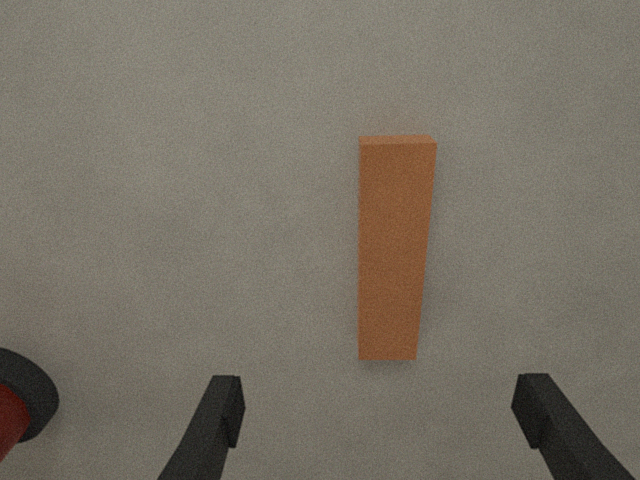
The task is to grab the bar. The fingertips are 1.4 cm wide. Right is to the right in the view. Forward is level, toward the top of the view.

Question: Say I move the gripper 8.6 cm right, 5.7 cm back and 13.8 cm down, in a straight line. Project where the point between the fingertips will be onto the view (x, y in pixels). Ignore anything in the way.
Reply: (479, 294)

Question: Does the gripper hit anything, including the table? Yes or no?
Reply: Yes
